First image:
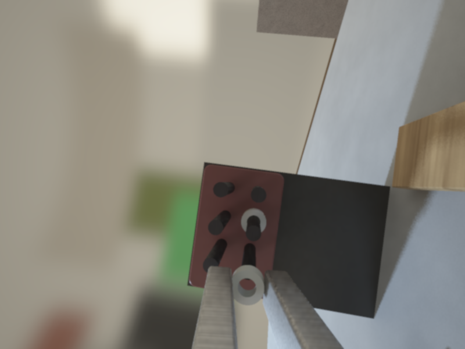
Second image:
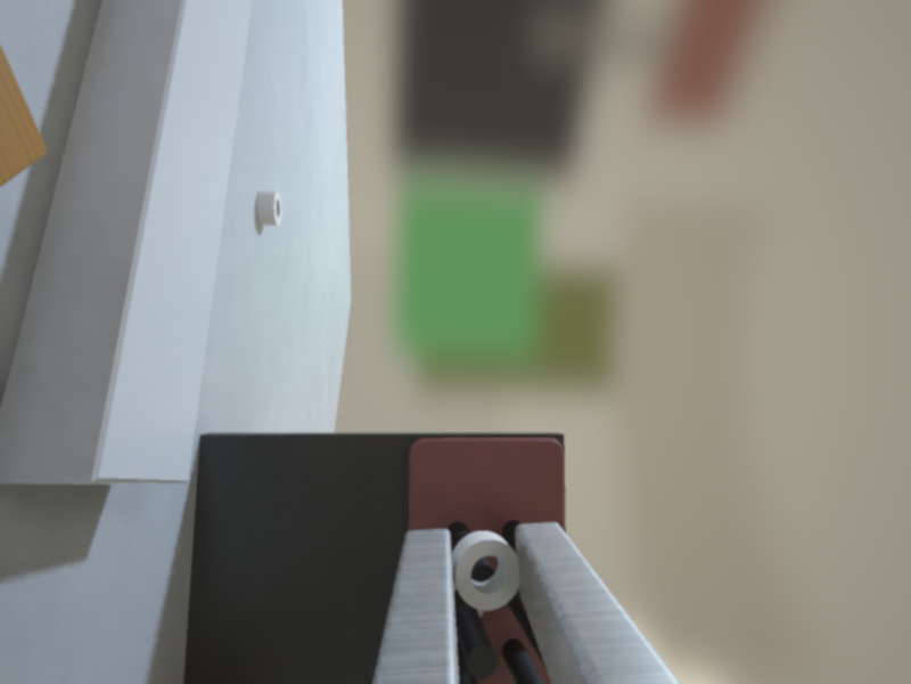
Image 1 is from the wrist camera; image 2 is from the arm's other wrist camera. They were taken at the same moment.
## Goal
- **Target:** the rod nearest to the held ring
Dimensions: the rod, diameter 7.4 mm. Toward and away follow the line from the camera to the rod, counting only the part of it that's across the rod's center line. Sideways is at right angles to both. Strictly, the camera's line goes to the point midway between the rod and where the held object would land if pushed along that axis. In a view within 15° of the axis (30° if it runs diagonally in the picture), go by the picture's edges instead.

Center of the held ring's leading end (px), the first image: [247, 281]
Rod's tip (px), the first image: [248, 272]
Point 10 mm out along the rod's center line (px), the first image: [247, 280]
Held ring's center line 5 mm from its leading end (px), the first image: [247, 285]
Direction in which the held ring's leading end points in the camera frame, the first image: [0.12, 0.04, 0.99]
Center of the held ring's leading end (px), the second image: [481, 563]
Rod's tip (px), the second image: [482, 580]
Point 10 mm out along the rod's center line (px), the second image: [491, 598]
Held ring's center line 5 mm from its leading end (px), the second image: [486, 570]
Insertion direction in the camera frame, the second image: [-0.14, 0.11, 0.98]
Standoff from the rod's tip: 0.4 mm
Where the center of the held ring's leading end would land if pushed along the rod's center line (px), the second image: [480, 562]
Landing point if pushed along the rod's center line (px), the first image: [247, 280]

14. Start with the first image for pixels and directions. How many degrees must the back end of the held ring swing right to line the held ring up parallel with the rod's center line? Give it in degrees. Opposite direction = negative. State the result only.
2

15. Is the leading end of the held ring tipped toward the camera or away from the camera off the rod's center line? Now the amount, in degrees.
0°

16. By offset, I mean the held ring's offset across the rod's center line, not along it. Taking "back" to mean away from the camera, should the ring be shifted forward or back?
forward

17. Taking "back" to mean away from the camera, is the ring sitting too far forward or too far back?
too far back
